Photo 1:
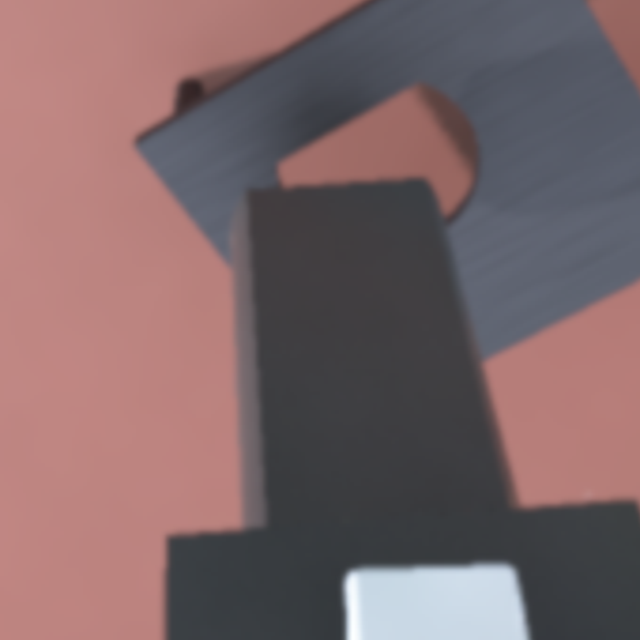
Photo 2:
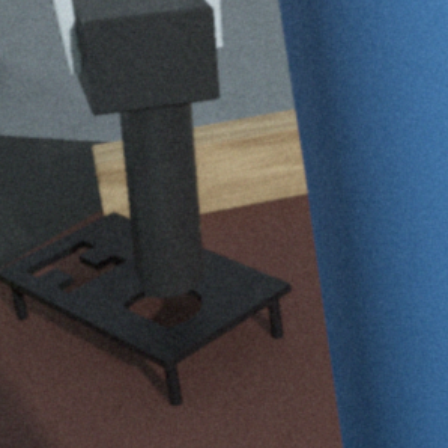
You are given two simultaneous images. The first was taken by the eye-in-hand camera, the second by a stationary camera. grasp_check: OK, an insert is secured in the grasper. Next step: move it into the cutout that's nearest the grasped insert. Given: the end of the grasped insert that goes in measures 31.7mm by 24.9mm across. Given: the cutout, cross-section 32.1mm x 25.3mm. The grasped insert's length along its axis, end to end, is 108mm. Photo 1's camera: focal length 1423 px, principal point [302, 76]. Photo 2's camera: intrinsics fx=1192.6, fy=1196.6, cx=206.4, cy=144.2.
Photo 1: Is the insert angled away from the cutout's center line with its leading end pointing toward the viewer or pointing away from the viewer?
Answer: Toward
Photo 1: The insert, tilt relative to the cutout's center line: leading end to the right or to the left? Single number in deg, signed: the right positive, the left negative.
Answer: -2
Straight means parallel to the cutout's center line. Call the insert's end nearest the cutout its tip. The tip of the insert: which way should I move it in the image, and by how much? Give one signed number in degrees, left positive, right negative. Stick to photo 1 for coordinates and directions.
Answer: -2°
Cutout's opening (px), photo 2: [162, 306]
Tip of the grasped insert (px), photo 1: [337, 233]
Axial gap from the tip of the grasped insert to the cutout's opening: 16.4 mm
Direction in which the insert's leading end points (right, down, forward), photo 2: [0.07, 0.94, 0.35]
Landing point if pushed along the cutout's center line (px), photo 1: [333, 178]
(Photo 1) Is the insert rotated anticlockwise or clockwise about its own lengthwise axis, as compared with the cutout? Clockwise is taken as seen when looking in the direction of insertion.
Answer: Clockwise
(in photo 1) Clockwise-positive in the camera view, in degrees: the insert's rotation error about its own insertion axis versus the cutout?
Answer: 30°
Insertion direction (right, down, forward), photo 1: [-0.02, -0.43, 0.90]
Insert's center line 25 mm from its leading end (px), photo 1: [354, 344]
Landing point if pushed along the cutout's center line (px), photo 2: [169, 315]
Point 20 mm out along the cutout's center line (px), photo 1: [389, 234]
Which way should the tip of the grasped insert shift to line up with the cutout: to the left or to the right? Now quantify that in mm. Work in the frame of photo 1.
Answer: 7.4 mm right
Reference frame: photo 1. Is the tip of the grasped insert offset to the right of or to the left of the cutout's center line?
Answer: Left
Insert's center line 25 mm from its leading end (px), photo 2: [157, 217]
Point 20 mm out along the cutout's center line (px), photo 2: [154, 262]
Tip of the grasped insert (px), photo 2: [163, 278]
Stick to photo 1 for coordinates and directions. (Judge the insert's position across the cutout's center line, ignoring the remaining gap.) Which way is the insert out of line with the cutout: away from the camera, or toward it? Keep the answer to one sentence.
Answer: It is out of line away from the camera.
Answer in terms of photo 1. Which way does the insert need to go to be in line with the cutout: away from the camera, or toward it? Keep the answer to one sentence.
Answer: It needs to go toward the camera.
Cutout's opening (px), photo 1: [379, 167]
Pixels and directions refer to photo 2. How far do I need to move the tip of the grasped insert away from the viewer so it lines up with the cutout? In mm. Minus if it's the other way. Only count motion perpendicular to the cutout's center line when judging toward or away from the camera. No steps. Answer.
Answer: 7.1
